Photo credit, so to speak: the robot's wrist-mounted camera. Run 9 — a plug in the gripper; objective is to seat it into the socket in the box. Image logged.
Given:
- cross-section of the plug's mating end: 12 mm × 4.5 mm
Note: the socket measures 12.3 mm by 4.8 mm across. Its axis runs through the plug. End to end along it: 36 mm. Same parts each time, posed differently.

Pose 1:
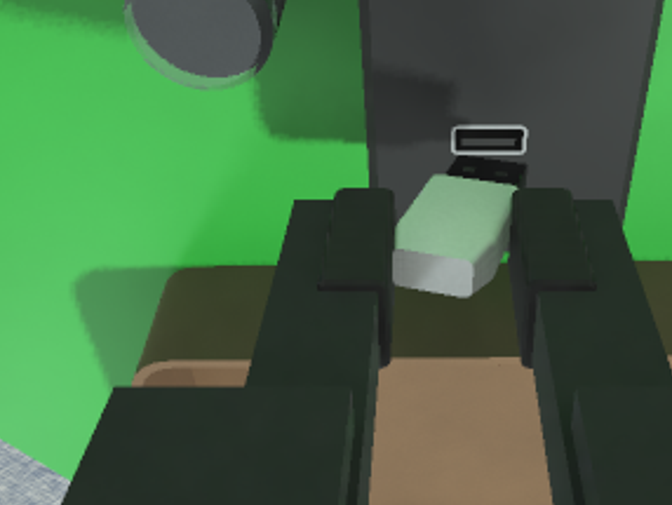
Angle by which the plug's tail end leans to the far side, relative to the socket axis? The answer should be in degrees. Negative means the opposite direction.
-13
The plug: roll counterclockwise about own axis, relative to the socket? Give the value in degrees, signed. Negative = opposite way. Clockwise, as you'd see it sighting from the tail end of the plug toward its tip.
0
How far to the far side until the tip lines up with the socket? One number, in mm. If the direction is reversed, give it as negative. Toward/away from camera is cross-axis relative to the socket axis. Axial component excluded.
2
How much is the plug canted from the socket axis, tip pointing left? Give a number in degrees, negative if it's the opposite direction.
-15
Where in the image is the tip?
(492, 170)
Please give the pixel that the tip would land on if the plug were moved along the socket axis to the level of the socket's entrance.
(488, 132)
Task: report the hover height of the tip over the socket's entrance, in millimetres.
12

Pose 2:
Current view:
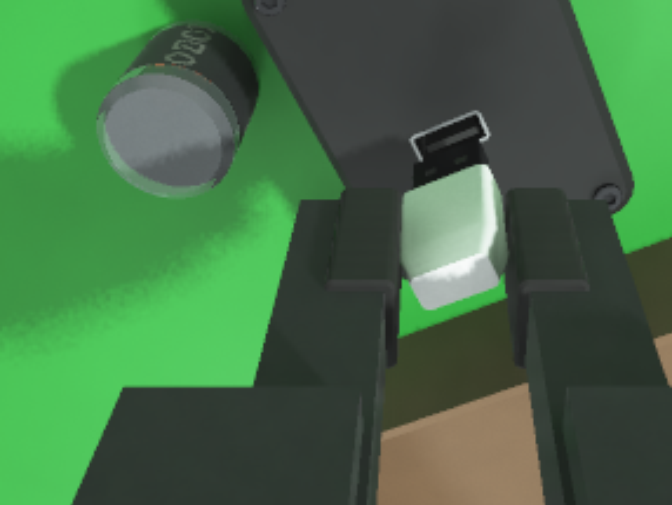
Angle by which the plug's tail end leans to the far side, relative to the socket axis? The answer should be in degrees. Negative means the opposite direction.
0
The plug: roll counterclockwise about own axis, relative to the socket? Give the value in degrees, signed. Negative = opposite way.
0
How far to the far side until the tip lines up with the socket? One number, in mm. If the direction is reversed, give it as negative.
0
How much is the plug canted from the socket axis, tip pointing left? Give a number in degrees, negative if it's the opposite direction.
0
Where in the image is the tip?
(450, 161)
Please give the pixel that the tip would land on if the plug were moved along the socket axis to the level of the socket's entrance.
(449, 137)
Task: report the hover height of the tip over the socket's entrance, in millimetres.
9

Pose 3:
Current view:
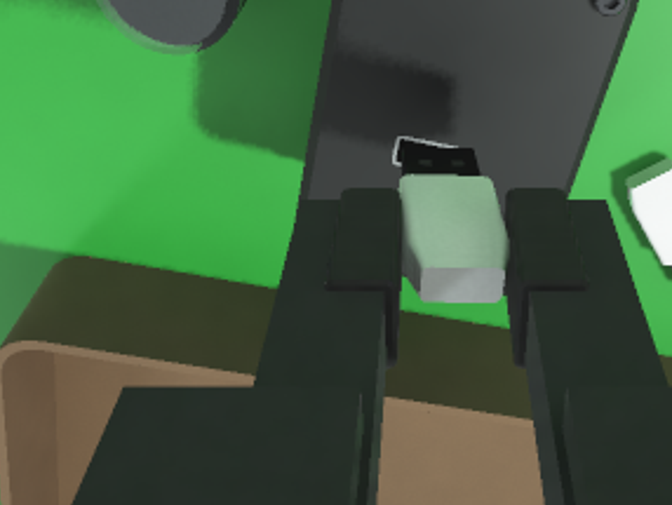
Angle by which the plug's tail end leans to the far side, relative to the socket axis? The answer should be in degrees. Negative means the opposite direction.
2
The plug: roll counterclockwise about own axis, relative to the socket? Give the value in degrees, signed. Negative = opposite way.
8
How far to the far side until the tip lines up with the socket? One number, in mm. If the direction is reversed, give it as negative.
5
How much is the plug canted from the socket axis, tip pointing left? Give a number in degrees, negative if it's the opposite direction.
5
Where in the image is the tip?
(437, 158)
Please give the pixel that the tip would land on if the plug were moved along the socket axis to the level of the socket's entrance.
(436, 131)
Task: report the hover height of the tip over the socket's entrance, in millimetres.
11
